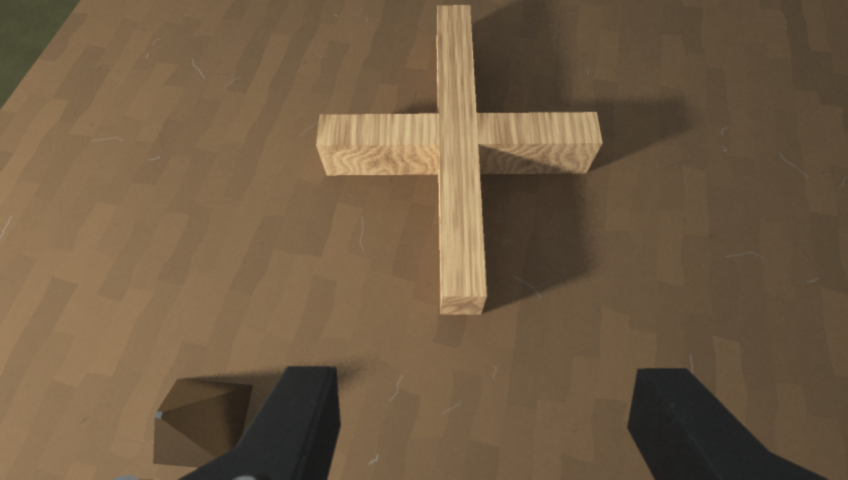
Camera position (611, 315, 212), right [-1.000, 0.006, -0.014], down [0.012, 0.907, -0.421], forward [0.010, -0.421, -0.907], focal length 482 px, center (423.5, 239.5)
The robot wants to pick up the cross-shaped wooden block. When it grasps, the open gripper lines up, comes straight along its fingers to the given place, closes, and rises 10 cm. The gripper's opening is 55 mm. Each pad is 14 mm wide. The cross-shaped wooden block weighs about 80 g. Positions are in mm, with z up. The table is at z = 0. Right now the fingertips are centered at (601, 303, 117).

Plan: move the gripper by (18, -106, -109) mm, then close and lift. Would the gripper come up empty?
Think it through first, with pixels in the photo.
Open fingertips: (356, 197) and (469, 198)
Their height above the table: 9 mm
Way in: a finger hits the cross-shaped wooden block at (482, 230).
Answer: Yes.

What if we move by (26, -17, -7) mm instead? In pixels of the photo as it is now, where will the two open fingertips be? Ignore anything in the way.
(231, 318) and (483, 319)
